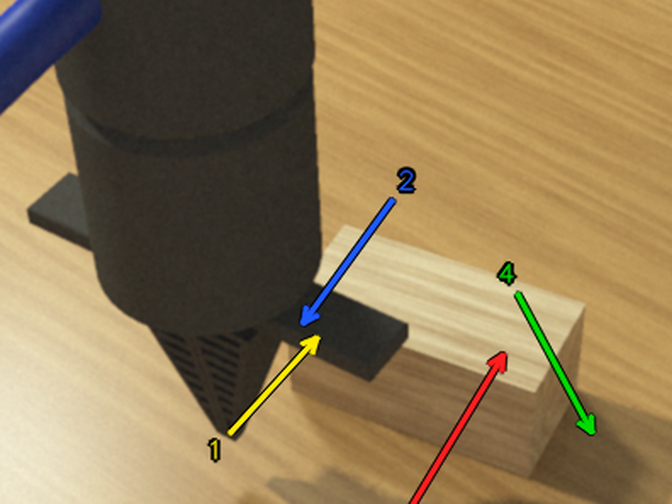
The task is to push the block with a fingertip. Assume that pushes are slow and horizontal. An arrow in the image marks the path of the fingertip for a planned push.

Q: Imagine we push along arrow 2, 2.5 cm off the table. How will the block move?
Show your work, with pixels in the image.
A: The push goes from [392, 200] to [303, 322].
In the image, it goes mostly down.
The center of mass is at [434, 348]. Projected to the push's height, it's at [434, 331].
The push's line passes left of the center of mass.
Pushing down, left of the center of mass, turns it counterclockwise.
Answer: It slides, and turns counterclockwise by about 35° (seen from above).
